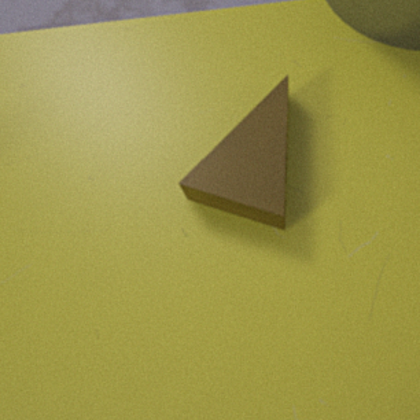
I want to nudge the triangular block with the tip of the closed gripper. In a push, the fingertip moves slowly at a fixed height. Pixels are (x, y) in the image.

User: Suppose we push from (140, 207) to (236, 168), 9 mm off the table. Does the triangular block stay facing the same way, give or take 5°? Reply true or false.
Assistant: true
